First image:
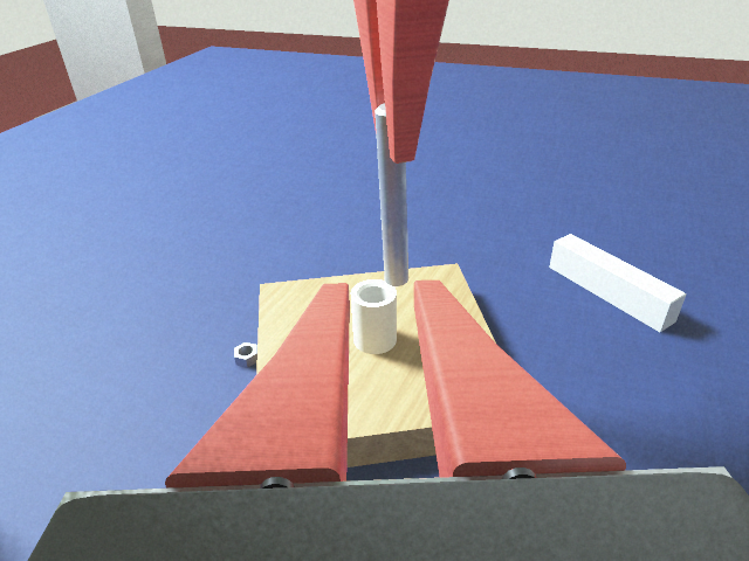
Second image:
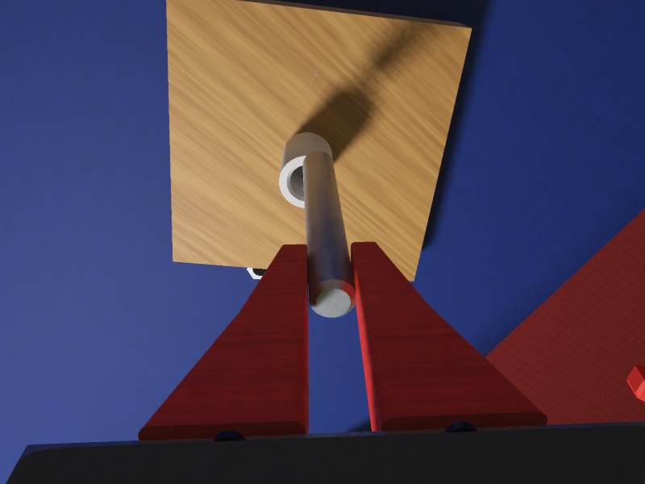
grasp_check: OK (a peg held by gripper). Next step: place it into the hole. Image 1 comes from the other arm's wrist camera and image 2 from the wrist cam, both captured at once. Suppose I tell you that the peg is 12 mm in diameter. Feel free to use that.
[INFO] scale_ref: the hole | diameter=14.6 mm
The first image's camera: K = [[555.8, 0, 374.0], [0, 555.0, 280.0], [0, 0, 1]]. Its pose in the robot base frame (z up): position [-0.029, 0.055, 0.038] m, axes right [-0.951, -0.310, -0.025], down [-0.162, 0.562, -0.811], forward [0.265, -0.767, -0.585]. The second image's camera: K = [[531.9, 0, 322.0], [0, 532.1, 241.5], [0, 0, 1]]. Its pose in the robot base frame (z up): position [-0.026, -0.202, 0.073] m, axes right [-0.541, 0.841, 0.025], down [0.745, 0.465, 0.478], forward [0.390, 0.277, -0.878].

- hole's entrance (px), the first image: x=373, y=292
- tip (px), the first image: x=396, y=281
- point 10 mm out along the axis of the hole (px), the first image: x=373, y=276
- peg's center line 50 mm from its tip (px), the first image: x=393, y=192
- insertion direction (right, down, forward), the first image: [0.02, 0.81, 0.58]
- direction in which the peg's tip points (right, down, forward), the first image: [0.06, 0.79, 0.61]
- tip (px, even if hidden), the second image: x=317, y=163
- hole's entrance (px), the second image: x=307, y=182
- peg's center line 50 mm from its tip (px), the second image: x=324, y=226
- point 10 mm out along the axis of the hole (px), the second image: x=307, y=192
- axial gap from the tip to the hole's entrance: 0.0078 m
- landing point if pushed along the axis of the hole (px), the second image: x=317, y=157
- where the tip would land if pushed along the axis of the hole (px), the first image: x=396, y=293
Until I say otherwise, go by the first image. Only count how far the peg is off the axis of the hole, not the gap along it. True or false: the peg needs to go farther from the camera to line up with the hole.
True
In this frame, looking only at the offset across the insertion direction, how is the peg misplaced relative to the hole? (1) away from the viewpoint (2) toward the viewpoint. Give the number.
2
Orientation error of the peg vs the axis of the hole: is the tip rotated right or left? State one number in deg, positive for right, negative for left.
2
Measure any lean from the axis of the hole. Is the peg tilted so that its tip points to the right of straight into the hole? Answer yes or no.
yes
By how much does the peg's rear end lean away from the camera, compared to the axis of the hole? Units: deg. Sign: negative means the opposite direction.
-2
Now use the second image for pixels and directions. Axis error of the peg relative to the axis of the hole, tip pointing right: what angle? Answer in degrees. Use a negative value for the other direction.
-1
